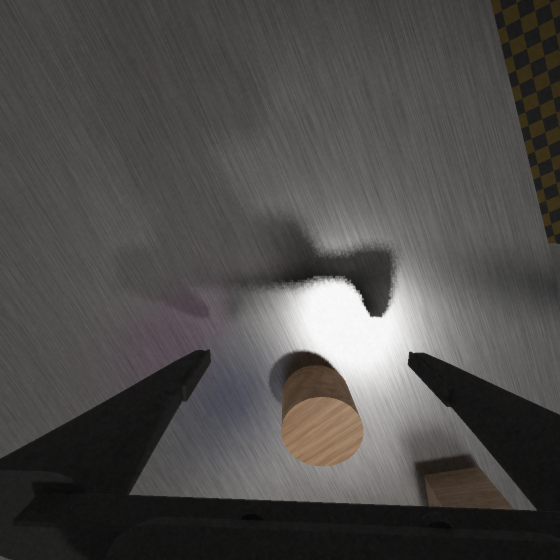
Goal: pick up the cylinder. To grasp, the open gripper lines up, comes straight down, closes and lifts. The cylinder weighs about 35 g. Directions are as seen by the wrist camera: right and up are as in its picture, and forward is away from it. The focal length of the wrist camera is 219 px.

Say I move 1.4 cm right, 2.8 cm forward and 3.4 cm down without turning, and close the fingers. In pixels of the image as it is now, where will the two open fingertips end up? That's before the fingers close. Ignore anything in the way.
(244, 392) and (405, 395)

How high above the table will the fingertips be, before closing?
1.2 cm

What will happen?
It's held firmly, and lifts cleanly.

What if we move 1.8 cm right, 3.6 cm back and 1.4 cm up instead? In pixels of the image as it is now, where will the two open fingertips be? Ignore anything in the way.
(228, 350) and (512, 353)

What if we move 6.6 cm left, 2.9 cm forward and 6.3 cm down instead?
(128, 432) and (284, 437)

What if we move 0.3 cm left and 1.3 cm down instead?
(205, 378) and (402, 381)

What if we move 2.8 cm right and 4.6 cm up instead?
(261, 272) and (460, 271)

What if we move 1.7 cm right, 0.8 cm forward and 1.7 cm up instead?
(243, 321) and (428, 322)

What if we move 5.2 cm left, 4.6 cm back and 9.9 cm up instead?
(18, 116) and (329, 105)

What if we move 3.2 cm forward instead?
(225, 340) and (380, 341)
